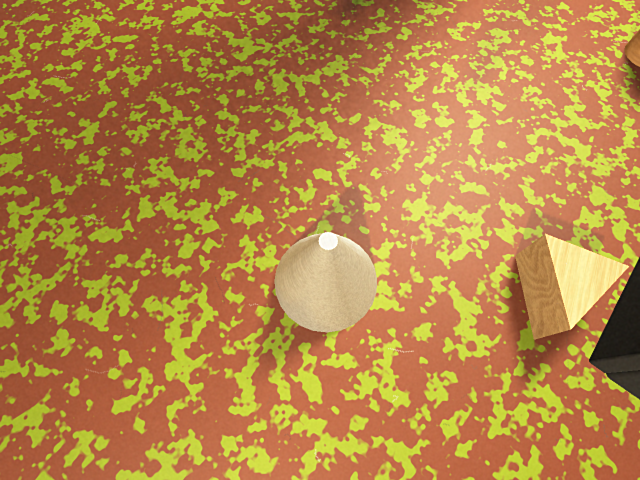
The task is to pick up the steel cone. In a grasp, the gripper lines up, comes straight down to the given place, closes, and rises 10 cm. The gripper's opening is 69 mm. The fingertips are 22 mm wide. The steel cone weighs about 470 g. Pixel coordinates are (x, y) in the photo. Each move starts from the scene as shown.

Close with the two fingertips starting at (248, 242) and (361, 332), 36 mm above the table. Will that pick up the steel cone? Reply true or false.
false

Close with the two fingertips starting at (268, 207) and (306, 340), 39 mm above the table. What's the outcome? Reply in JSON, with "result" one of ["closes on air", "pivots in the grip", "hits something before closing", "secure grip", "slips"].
{"result": "slips"}
